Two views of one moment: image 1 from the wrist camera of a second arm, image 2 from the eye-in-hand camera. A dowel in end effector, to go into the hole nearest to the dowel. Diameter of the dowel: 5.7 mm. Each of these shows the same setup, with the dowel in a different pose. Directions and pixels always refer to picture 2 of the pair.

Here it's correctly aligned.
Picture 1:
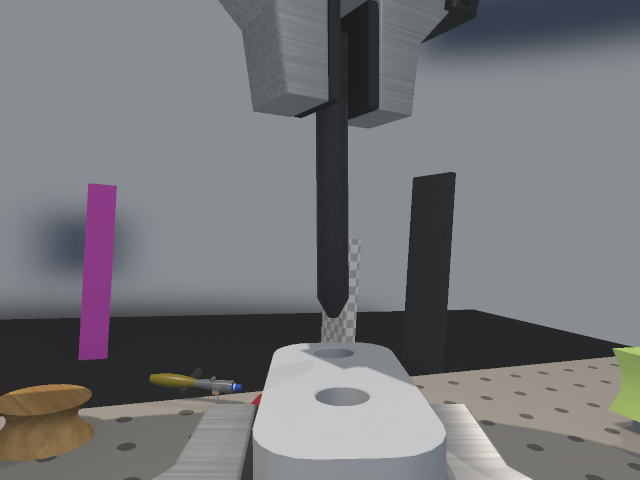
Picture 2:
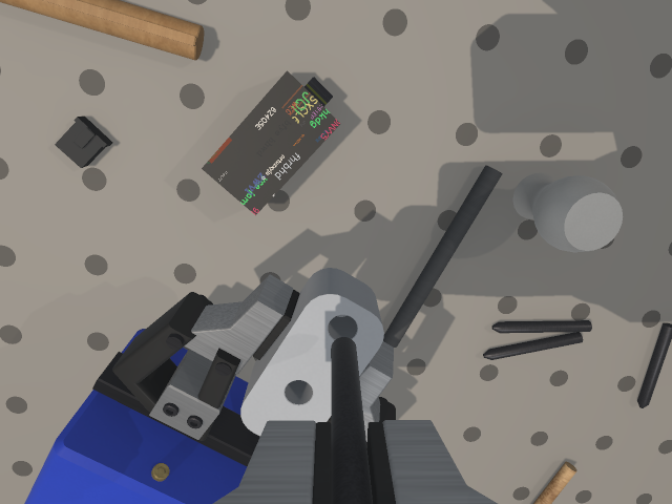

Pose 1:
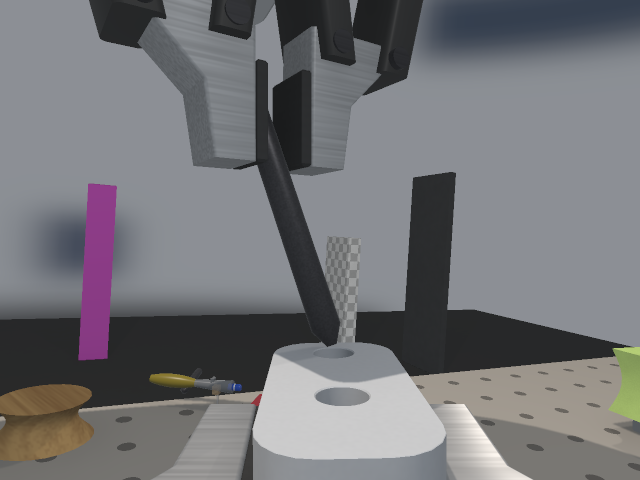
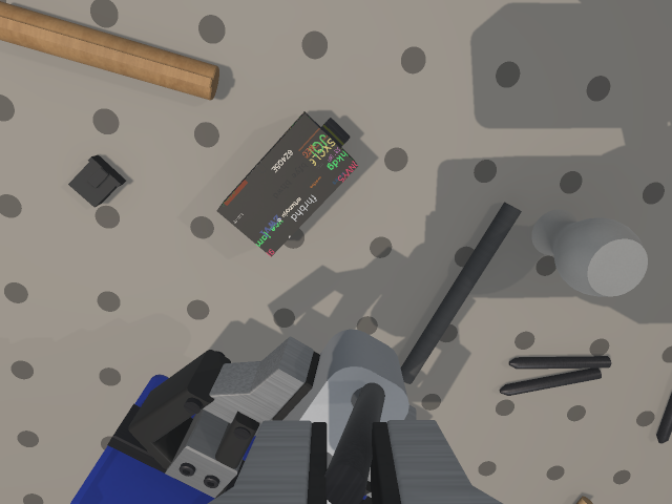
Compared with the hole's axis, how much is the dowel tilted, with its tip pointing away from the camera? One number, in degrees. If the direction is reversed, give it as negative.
20.4

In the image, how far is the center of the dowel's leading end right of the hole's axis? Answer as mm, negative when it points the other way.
2.0

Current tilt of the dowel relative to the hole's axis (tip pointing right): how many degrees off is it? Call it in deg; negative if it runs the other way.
6.7

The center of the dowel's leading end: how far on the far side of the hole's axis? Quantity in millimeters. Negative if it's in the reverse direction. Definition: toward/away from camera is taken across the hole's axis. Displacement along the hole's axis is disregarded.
-2.6
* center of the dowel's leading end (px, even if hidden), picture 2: x=373, y=391
